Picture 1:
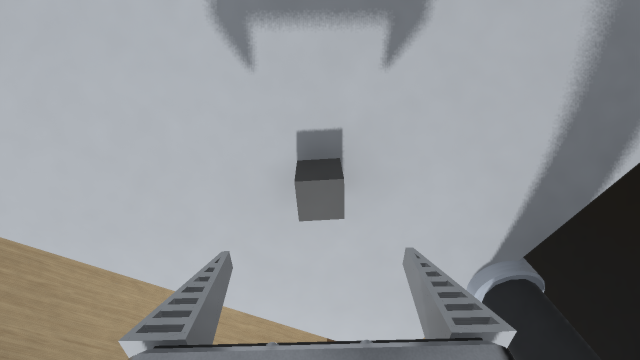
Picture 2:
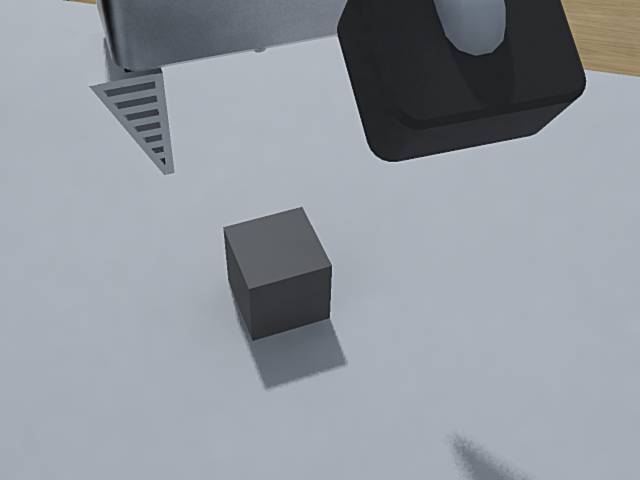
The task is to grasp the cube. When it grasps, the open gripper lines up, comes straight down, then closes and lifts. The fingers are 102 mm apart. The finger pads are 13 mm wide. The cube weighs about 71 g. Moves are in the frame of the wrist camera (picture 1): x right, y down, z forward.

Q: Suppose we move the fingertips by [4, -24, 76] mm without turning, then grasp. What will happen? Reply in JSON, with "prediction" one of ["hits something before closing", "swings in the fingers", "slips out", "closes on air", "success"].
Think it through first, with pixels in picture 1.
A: Open fingertips: [264, 206] and [381, 204]
Their height above the table: 51 mm
Way in: clear.
Between the pads: nothing. They close 8 mm short of it.
Answer: {"prediction": "closes on air"}

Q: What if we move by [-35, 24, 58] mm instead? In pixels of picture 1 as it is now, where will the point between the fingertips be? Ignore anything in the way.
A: [274, 266]

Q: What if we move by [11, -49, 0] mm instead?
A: [336, 175]
